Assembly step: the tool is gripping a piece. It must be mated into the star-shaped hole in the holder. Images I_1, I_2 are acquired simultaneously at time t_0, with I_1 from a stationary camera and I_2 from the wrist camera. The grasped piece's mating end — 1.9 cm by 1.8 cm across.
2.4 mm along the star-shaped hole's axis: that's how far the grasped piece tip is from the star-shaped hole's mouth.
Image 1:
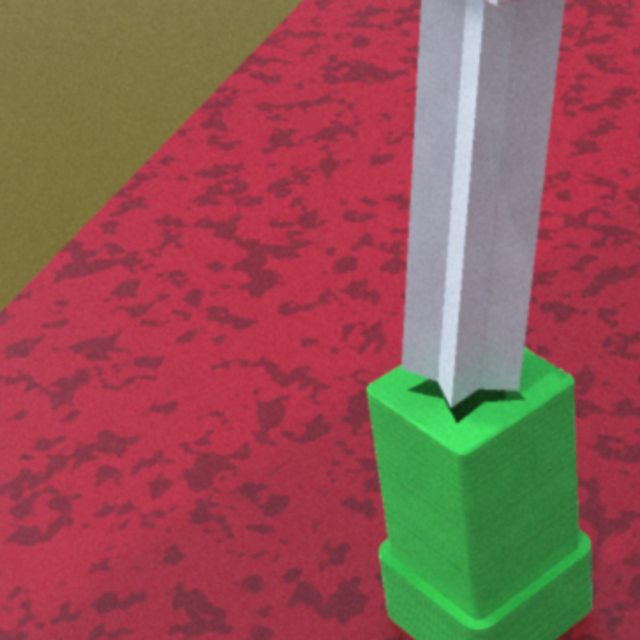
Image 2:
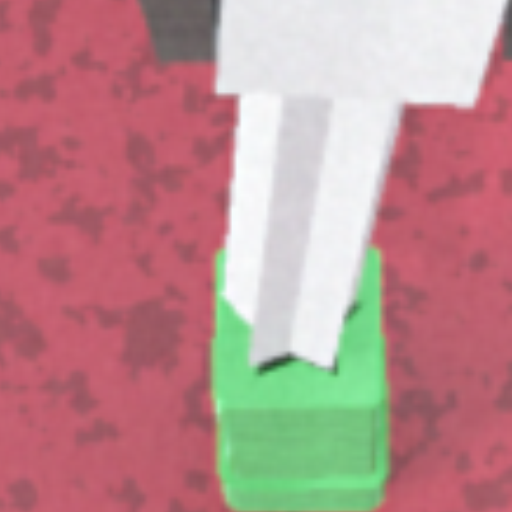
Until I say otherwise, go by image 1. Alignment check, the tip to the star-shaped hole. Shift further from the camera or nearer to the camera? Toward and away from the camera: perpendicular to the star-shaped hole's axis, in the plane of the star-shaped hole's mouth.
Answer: nearer
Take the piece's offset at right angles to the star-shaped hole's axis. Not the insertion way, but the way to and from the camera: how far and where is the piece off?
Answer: 1 mm too far from the camera
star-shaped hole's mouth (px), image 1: x=469, y=382
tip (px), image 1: x=463, y=367
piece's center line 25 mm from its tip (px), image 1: x=474, y=239
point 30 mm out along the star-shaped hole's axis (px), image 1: x=455, y=226
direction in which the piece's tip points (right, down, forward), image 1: [-0.07, 0.79, 0.61]
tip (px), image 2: x=289, y=317
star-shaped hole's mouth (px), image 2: x=297, y=323
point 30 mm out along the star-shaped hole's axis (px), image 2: x=292, y=236
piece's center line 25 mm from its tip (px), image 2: x=304, y=229
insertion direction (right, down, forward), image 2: [0.02, 0.39, 0.92]
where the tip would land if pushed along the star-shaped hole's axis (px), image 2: x=290, y=323
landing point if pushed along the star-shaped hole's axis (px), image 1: x=464, y=379
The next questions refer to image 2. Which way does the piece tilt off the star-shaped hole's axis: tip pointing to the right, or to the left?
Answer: left
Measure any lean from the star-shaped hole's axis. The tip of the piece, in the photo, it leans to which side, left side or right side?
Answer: left
